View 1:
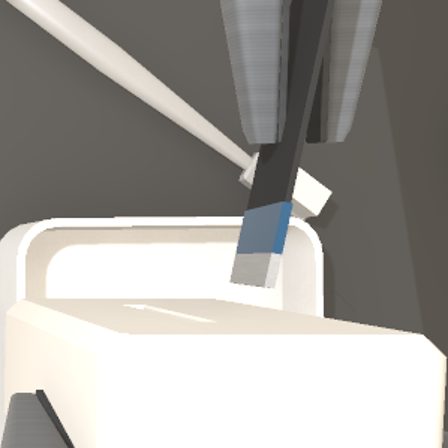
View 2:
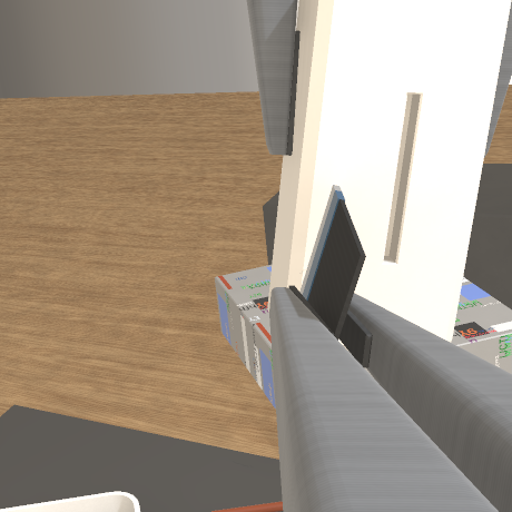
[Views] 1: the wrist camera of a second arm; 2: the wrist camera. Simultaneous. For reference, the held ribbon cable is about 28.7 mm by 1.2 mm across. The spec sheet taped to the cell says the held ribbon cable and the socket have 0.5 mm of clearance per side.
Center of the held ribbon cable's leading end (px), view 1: (250, 285)
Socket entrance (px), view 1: (165, 312)
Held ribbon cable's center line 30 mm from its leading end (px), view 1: (300, 48)
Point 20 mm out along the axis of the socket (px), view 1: (171, 137)
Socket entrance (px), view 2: (401, 181)
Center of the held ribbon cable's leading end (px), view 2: (312, 263)
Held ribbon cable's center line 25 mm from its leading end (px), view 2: (322, 314)
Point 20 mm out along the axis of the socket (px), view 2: (444, 212)
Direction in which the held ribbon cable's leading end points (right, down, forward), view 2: [0.17, -0.31, 0.94]
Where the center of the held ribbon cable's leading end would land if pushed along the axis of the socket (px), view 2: (308, 258)
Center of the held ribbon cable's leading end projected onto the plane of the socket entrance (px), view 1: (249, 305)
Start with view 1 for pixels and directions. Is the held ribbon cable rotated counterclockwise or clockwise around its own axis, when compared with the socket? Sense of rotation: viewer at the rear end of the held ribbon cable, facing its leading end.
Clockwise
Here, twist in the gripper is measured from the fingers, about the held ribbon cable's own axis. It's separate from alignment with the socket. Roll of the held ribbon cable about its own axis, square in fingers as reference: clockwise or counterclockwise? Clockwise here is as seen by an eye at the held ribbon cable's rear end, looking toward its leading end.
Clockwise
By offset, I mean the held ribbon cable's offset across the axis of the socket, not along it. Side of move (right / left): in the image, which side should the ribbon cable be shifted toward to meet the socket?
Left
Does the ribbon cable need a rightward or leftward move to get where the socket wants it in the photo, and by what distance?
Leftward, 9.7 mm
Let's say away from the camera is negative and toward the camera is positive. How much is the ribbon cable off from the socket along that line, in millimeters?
-18.1 mm
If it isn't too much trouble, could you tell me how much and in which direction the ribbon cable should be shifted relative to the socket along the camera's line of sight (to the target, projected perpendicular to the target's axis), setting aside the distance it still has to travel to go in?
18.1 mm toward the camera
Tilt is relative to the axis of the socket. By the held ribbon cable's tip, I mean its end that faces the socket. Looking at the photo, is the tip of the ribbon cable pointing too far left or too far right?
It's pointing too far left.
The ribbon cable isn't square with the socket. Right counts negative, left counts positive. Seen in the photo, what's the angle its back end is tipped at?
-10°
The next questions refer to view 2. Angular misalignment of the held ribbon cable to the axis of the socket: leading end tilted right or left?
Right
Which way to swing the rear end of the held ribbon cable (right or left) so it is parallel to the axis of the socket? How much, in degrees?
Right, 10°
